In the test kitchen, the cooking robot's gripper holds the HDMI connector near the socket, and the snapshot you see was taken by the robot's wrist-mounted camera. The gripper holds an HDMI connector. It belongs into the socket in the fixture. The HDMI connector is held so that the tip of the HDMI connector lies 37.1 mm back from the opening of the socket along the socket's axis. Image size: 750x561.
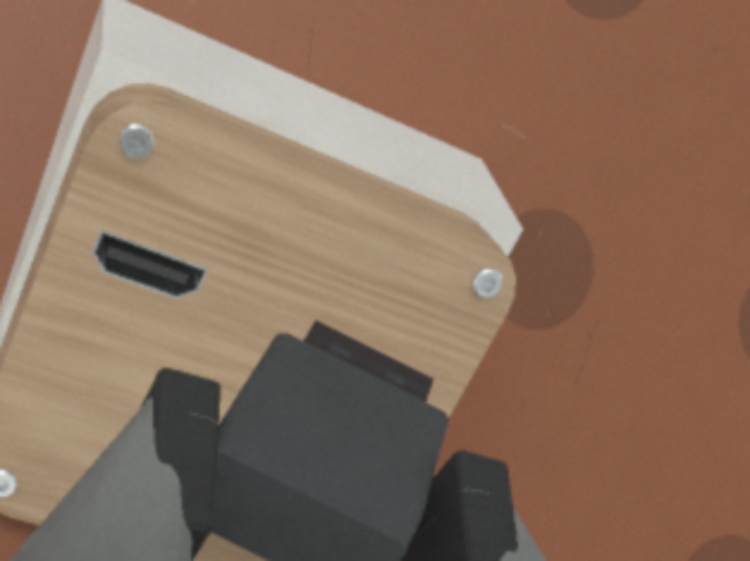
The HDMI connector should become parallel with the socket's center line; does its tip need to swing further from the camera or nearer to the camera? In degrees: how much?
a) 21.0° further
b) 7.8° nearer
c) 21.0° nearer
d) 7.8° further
b
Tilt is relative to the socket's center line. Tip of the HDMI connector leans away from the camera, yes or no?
Yes
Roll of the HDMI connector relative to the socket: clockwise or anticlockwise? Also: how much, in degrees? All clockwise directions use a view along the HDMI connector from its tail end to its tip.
2.2° anticlockwise
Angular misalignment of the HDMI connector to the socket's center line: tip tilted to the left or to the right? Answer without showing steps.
Right
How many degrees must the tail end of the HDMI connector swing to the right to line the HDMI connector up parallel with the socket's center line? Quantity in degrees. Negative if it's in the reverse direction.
+22.3
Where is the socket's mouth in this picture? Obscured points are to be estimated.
(148, 267)
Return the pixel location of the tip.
(366, 364)
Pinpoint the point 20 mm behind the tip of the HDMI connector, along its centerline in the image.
(326, 455)
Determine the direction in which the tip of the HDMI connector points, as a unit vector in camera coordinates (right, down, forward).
[0.23, -0.47, 0.85]
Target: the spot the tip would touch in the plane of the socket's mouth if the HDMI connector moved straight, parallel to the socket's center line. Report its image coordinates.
(305, 243)
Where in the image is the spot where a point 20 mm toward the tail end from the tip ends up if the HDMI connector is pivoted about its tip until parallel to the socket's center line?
(414, 460)
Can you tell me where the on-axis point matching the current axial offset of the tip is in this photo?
(170, 398)
